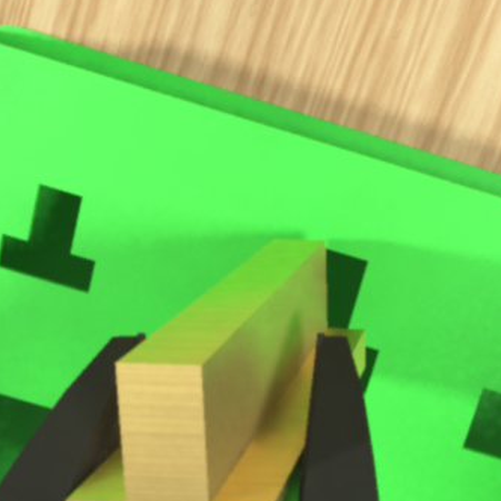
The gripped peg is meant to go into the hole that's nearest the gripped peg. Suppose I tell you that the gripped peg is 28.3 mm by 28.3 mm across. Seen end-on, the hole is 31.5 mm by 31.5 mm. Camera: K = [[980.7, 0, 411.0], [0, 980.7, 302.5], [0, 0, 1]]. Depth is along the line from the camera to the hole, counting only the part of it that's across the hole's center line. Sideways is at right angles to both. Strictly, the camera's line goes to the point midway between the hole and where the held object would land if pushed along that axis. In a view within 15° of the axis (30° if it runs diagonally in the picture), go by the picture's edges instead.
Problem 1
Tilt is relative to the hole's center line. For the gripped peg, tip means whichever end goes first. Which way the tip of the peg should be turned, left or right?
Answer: It should be turned to the left.

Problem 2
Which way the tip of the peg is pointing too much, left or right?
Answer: It points too much to the right.

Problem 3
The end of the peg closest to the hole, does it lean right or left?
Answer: It leans right.

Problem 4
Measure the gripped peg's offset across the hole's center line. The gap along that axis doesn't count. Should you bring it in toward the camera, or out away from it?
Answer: Out away from it

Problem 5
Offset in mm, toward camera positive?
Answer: 4.1 mm

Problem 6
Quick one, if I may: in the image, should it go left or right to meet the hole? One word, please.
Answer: right

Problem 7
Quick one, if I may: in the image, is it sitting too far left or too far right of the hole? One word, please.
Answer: left

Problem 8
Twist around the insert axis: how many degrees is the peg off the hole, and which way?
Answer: 17°, counterclockwise
